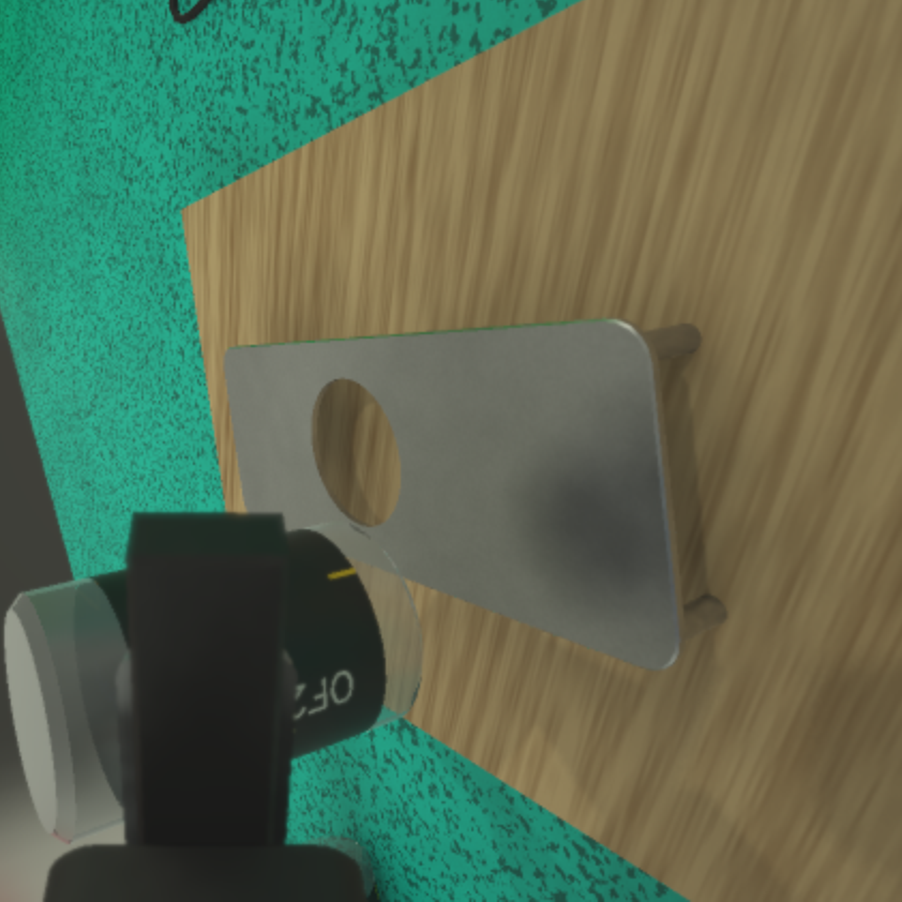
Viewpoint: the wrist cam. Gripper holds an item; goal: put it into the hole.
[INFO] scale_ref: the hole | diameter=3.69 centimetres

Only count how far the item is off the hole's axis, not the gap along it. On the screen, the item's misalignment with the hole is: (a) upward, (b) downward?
(b) downward
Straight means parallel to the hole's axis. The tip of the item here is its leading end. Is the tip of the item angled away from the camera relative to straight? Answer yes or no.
yes
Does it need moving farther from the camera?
Yes.
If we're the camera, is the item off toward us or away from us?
toward us
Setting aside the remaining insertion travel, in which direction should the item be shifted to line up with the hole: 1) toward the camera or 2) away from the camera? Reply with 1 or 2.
2
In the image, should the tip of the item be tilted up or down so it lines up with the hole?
up
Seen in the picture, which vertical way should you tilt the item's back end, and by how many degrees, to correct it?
Down, 3°
